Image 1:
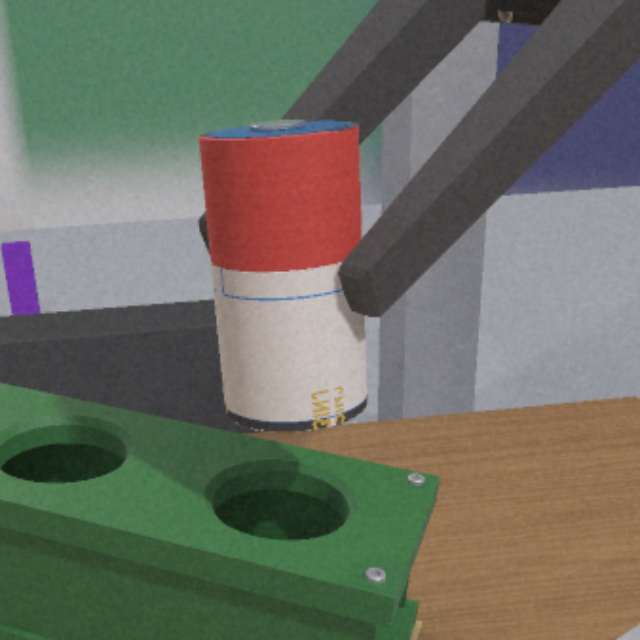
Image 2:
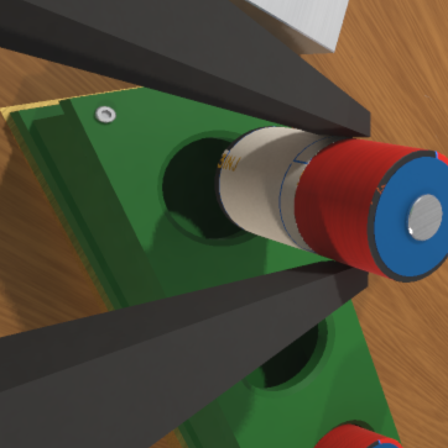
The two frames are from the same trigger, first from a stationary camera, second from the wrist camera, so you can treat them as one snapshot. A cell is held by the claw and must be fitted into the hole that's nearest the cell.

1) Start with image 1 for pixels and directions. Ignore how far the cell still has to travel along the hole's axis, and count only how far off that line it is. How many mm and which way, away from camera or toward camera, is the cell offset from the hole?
1.5 mm toward the camera.
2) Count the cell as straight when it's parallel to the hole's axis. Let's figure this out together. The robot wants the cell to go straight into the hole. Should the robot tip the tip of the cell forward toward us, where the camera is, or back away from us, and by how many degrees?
Back away from us, 4 degrees.
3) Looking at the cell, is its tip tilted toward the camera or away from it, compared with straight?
toward
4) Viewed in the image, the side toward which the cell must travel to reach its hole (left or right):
Left
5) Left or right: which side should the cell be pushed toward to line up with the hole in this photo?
left
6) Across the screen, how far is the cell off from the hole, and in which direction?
1.9 mm to the right
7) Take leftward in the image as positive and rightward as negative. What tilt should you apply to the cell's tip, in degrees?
8°
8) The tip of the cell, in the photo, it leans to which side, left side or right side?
right
